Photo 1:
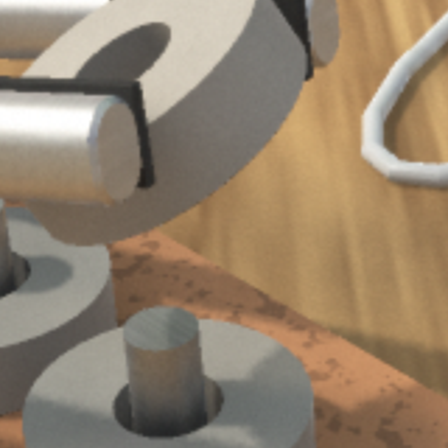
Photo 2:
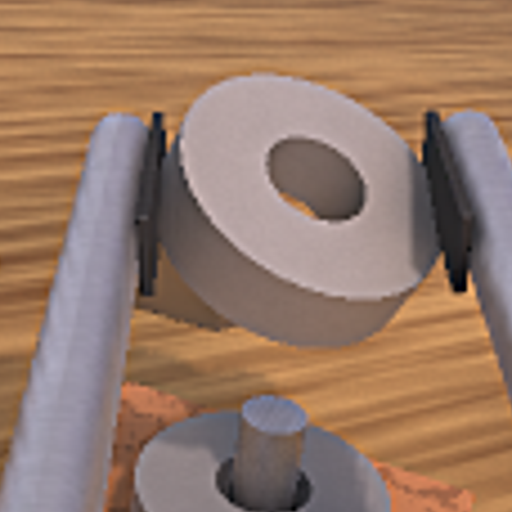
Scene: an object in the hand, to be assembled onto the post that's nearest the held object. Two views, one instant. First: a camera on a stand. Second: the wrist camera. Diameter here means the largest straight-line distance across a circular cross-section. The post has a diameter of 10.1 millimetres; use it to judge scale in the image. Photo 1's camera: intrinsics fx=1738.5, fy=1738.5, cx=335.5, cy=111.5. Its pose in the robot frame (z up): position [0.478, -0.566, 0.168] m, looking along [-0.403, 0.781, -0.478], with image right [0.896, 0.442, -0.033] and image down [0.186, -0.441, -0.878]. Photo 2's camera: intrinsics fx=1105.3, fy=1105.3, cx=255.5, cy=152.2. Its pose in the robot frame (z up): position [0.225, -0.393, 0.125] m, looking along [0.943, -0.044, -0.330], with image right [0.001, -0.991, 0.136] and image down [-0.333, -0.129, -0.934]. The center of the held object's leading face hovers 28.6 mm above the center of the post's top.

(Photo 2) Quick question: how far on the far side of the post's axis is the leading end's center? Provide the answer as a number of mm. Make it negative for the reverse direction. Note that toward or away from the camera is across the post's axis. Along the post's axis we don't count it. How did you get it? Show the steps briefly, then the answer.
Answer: Photo 2: leading end at (282,231), post at (274,414)
Photo 1: leading end at (173,133), post at (160,328)
Let g be the gap along the axis, d the offset away from photo 2's camera, and s the offset to the right in photo 2
s ≈ -3.3 mm
In photo 2 it looks 25.4 mm out along the axis: 0.85 g + 0.53 d + 0.01 s = 25.4
In photo 1 it looks 24.0 mm out along the axis: 0.82 g - 0.37 d - 0.44 s = 24.0
Solving: g = 28.5 mm, d = 2.3 mm
=> 2.3

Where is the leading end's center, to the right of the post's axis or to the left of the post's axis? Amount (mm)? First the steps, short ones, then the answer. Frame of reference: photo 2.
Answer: Leading end at (282,231), post at (274,414)
Gap along the axis ≈ 28.6 mm
Pushed straight on, it lands at (255,402)
Its miss has a component of 21.5 px to the left
Scale that way ≈ 6.6 px/mm
Offset = 21.5 / 6.6 = 3.3 mm
=> Left, 3.3 mm

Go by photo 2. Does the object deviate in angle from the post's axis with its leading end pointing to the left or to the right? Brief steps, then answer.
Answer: Leading end at (282,231)
10 mm back along its center line: (310,187)
If it were straight, that would be at (292,167)
The difference has a component of 21.5 px to the right
At about 7.17 px/mm, that's 21.5 / 7.17 = 3.0 mm
Its tail end leans asin(3.0 / 10) = 17° that way, so its leading end points to the left
=> Left

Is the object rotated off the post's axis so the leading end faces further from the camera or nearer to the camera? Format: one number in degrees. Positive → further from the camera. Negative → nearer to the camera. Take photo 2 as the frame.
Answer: 23

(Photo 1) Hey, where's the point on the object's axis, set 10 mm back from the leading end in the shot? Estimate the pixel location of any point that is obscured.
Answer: (128,75)

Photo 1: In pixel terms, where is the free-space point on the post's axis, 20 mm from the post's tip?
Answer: (148,199)

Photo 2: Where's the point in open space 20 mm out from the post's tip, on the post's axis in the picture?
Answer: (294,296)

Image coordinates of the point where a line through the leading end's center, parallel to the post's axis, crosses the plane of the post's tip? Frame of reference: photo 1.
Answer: (189,320)
